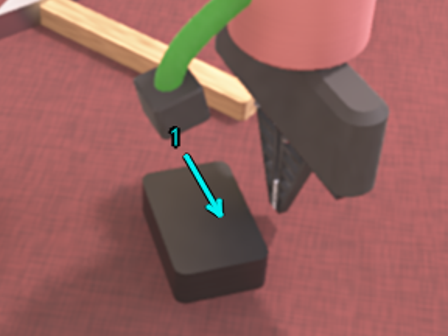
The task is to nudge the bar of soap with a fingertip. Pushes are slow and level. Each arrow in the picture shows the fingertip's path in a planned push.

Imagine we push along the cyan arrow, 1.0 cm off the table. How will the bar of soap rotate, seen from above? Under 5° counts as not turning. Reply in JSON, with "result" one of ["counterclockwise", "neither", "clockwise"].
{"result": "clockwise"}
